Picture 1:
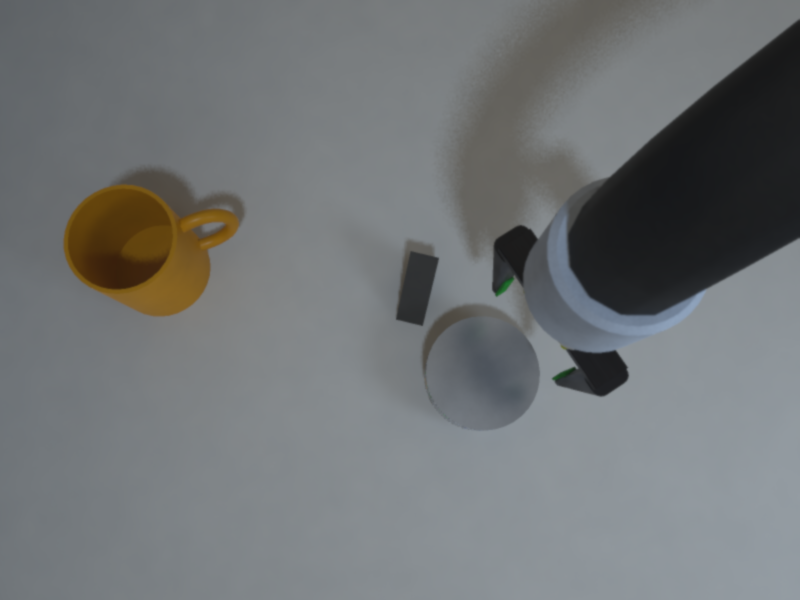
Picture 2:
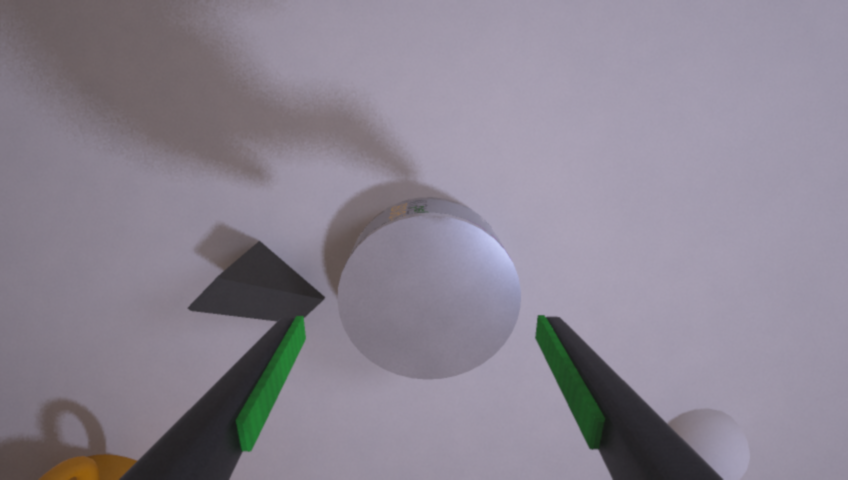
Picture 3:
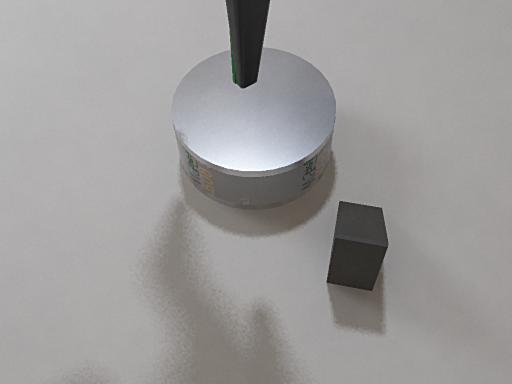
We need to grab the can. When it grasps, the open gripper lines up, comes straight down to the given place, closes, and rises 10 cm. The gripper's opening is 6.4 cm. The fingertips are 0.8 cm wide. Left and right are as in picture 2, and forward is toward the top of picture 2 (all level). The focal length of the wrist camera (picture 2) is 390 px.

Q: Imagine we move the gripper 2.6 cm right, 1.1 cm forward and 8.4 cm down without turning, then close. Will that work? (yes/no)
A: no

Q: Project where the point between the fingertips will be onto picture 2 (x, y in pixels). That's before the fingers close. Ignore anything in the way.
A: [476, 209]

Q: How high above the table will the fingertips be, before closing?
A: 1.8 cm

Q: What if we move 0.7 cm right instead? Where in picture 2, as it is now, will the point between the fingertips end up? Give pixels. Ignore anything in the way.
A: [447, 326]

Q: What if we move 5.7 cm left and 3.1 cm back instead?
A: [233, 417]

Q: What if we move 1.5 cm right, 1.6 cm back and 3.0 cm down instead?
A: [462, 321]

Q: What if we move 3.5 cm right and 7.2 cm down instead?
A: [498, 240]
